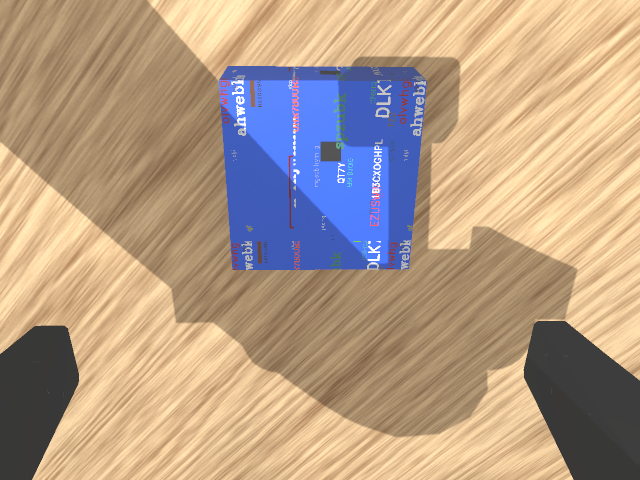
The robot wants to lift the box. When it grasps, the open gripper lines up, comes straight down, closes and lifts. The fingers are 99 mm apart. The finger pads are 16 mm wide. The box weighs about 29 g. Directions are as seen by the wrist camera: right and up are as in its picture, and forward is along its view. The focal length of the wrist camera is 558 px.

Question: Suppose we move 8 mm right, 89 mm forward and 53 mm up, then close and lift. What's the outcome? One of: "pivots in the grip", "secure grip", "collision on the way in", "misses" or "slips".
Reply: secure grip

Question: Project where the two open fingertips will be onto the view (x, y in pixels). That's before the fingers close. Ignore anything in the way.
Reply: (198, 161) and (461, 161)
